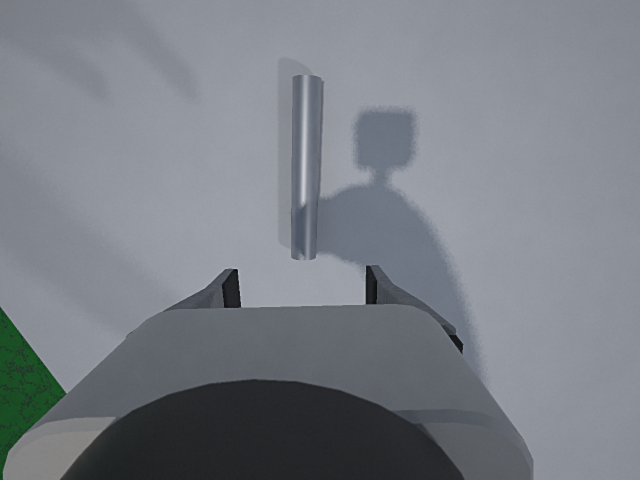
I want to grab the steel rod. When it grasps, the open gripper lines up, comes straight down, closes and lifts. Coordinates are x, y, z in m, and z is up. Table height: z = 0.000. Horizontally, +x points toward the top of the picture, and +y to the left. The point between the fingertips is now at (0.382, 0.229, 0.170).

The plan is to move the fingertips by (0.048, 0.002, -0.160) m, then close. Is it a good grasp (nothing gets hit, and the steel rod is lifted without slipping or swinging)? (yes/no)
yes

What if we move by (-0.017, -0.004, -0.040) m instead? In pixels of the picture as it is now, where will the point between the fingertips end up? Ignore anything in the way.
(312, 287)

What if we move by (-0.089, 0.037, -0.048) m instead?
(258, 373)
